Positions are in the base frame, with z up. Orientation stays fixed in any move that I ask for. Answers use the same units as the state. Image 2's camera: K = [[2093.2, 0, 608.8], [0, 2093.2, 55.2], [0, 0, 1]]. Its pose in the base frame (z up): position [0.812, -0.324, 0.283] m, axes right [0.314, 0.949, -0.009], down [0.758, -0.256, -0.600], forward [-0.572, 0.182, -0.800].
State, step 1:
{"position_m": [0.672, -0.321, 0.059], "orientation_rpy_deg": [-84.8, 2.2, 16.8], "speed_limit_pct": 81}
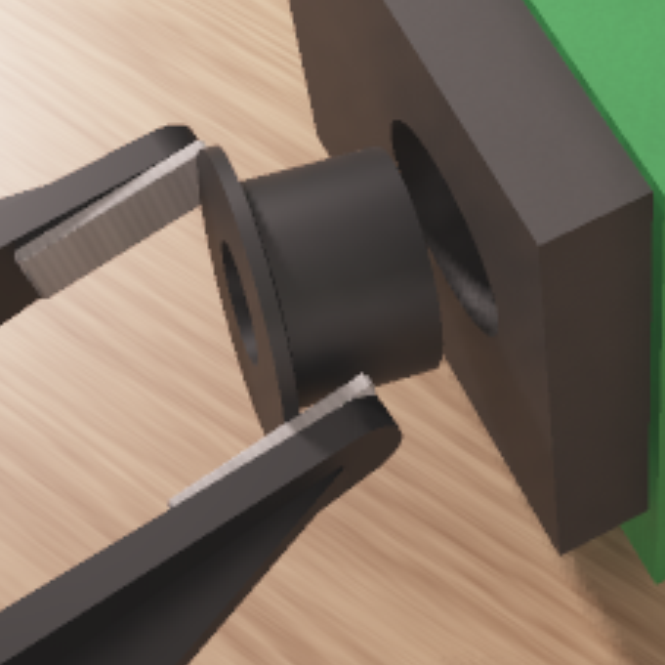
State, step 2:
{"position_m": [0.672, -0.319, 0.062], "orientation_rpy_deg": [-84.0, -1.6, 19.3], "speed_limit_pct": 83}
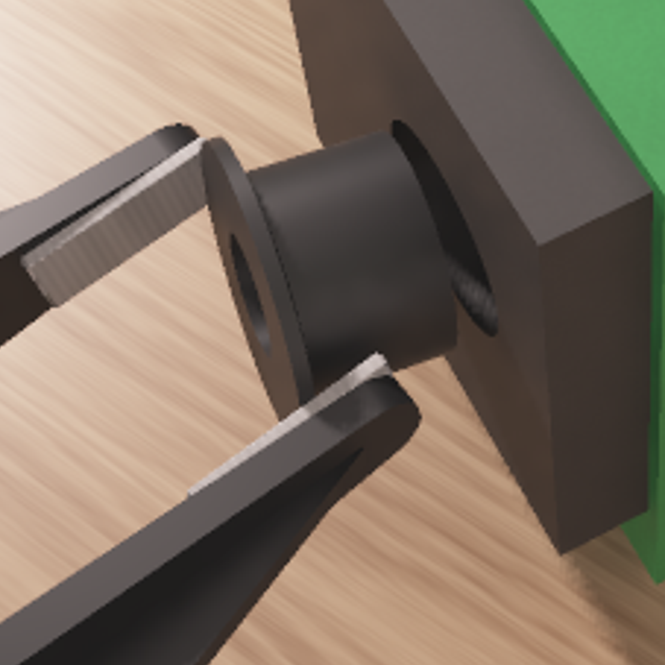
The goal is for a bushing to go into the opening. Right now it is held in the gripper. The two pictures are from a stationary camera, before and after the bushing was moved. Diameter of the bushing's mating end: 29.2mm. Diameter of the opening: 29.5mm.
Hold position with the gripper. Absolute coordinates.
[0.672, -0.319, 0.062]
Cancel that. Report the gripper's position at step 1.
[0.672, -0.321, 0.059]
